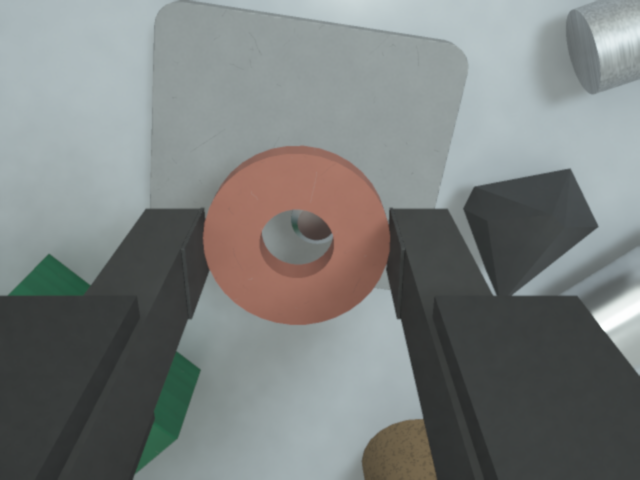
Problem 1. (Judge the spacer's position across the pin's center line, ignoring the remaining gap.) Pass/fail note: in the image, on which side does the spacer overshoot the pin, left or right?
Left

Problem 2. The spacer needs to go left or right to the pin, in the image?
Right

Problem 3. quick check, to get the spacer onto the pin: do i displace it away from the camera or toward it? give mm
away from the camera, 2.6 mm

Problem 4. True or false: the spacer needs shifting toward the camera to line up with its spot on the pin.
False

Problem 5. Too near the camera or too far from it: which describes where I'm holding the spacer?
Too near the camera.

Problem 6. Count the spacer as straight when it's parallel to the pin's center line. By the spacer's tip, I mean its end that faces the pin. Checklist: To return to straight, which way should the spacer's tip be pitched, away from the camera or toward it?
The tip should be pitched 2° toward the camera.

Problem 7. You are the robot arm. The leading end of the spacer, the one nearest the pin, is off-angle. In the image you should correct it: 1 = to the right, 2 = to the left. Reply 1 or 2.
1
